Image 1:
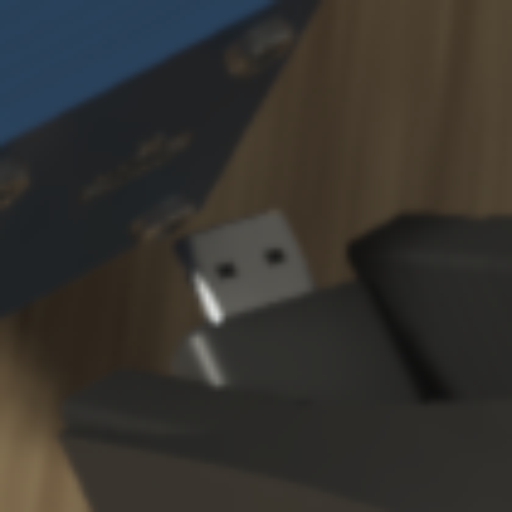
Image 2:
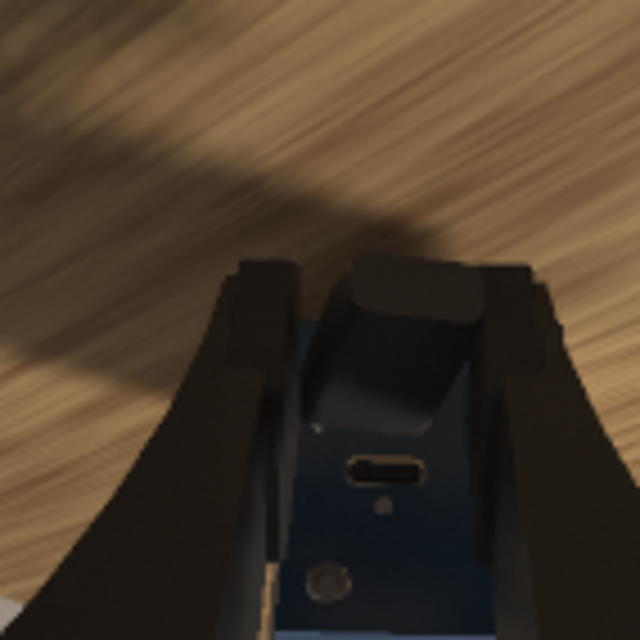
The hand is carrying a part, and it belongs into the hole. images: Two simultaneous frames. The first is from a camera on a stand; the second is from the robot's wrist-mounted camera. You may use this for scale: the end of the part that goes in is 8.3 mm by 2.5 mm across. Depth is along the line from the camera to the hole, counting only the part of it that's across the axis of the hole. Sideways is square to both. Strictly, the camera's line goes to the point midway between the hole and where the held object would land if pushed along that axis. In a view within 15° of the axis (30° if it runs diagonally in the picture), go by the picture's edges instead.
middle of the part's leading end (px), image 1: (225, 227)
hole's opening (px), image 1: (134, 166)
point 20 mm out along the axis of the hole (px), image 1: (312, 410)
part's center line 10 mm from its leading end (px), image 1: (288, 359)
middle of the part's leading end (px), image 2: (349, 428)
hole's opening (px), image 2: (385, 472)
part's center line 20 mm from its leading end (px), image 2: (388, 347)
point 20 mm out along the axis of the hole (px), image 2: (387, 395)
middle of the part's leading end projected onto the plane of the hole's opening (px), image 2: (350, 450)
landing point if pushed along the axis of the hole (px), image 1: (174, 157)
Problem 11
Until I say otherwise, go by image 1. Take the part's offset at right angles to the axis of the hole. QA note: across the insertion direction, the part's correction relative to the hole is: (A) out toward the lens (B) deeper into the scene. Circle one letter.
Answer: A
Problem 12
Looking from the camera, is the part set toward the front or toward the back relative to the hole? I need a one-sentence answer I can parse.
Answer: It is set toward the back.
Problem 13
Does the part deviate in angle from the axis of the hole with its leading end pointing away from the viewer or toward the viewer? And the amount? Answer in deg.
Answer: 5° away
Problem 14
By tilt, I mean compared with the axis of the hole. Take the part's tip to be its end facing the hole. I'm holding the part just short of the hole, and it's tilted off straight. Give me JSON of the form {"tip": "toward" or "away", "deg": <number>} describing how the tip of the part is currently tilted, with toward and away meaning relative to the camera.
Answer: {"tip": "away", "deg": 5}
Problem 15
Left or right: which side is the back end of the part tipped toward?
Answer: Left
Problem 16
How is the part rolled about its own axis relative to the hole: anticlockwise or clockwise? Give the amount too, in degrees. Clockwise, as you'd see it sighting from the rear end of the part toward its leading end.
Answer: 1° anticlockwise
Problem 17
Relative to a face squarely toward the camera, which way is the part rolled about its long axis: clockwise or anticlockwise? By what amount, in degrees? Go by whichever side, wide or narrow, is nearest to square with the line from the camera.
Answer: 22° clockwise
